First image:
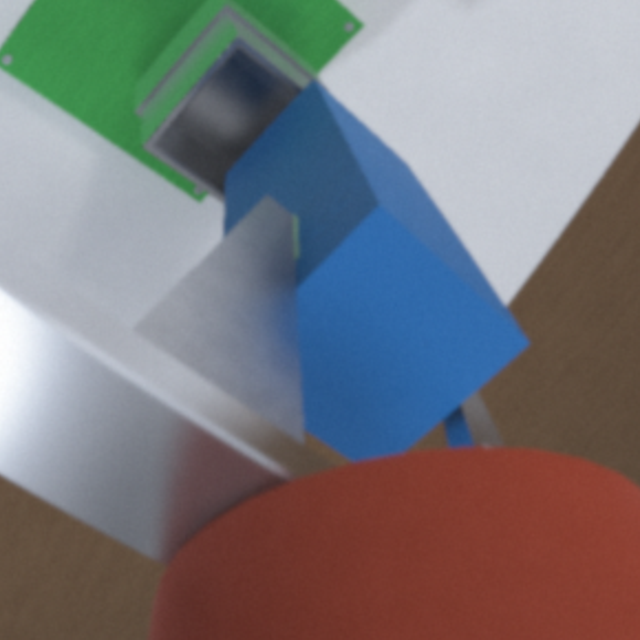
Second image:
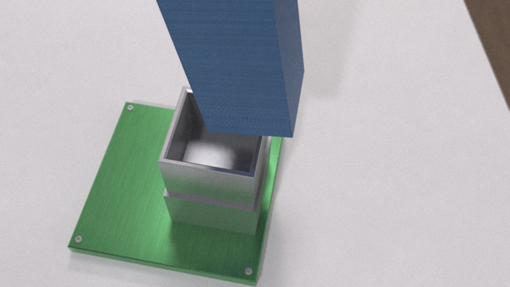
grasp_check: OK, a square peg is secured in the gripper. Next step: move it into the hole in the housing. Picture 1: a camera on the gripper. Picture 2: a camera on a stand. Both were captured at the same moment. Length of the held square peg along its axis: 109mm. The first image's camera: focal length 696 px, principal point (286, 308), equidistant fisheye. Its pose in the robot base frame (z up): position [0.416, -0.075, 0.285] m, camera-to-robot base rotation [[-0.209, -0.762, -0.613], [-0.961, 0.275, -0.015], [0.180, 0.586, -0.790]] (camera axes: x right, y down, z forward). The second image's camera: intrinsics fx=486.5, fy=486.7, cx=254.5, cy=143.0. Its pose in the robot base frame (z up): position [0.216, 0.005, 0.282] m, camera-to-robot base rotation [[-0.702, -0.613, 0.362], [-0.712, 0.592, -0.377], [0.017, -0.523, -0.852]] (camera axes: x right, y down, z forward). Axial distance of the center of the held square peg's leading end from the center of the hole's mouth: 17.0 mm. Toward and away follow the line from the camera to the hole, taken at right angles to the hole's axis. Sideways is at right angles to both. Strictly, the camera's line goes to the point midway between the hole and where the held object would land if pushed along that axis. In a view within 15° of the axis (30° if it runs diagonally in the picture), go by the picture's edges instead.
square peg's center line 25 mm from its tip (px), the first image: (326, 194)
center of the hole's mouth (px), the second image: (216, 129)
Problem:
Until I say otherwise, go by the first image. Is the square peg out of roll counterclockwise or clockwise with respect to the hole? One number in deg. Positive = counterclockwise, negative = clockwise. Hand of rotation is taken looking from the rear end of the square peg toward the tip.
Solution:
0
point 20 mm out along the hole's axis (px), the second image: (214, 106)
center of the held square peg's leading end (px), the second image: (257, 100)
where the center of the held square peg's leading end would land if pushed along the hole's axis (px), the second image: (256, 120)
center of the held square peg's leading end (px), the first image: (317, 167)
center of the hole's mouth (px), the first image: (245, 134)
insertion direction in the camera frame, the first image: [-0.18, -0.59, 0.79]
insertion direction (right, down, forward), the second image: [-0.02, 0.52, 0.85]
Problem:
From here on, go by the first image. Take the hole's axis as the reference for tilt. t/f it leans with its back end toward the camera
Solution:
true
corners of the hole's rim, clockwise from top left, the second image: (187, 90), (264, 103), (249, 171), (165, 157)
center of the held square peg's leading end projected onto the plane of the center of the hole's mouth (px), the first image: (306, 147)
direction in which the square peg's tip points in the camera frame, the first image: [-0.06, -0.49, 0.87]
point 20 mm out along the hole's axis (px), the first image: (253, 158)
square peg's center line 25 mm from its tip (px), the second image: (249, 66)
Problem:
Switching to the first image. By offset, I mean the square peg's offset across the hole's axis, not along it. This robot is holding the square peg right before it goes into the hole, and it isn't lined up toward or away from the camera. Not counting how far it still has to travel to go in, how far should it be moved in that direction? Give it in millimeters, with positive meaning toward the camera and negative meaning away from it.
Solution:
+13.3 mm
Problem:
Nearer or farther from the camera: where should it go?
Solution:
nearer
